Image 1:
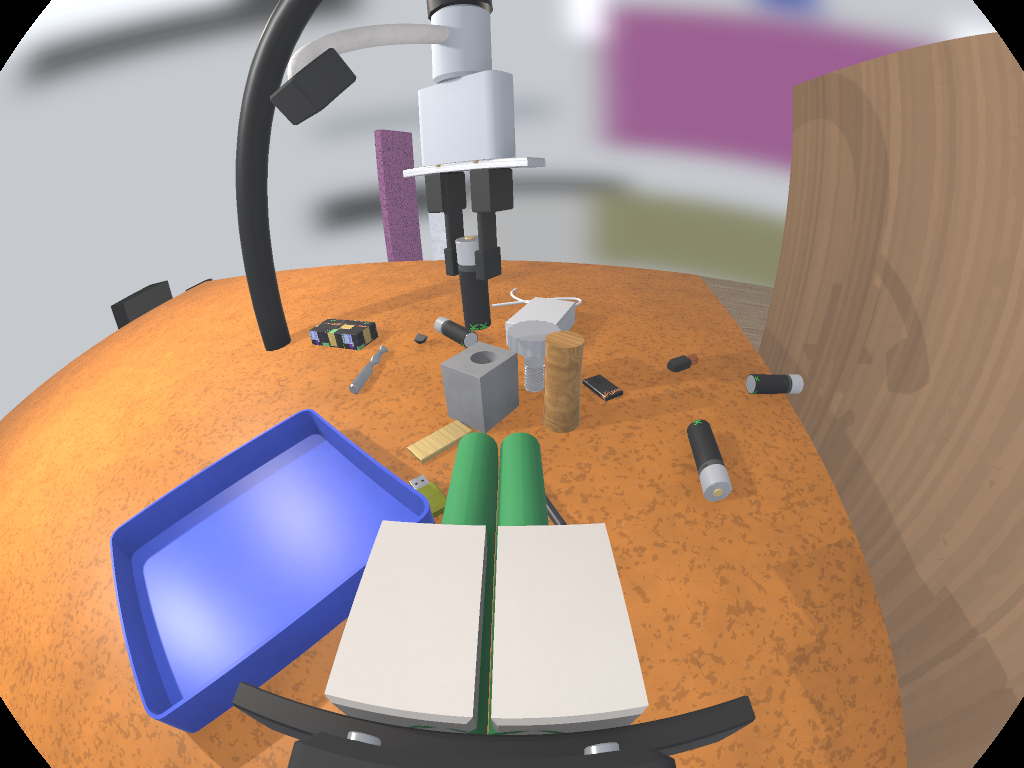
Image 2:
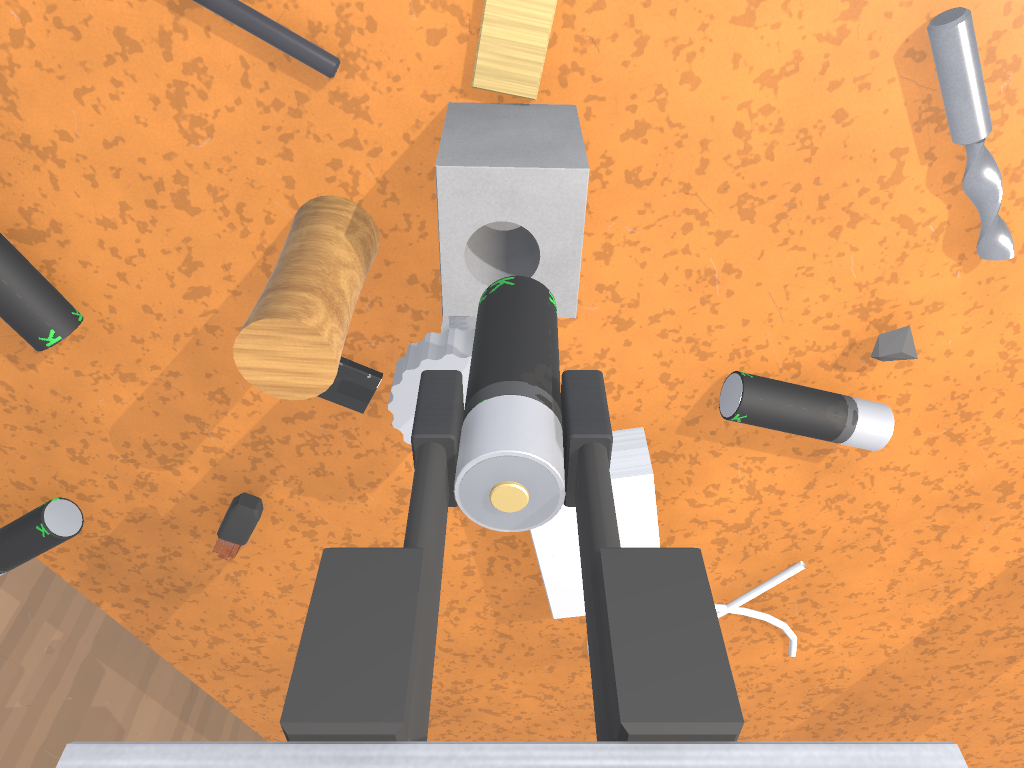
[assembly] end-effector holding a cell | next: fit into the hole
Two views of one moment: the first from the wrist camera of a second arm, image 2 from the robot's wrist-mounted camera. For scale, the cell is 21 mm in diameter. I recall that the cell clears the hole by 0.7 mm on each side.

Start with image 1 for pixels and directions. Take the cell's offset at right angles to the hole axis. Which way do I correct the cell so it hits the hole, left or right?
right

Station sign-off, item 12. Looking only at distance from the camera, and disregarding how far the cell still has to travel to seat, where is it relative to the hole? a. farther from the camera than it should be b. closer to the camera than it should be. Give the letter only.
a

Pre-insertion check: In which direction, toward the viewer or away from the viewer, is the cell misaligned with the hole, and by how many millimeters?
Away from the viewer, 3.6 mm

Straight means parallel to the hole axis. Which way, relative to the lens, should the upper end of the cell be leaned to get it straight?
Away from the lens

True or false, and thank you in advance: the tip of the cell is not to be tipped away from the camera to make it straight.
True

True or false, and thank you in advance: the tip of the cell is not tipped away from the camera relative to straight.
False
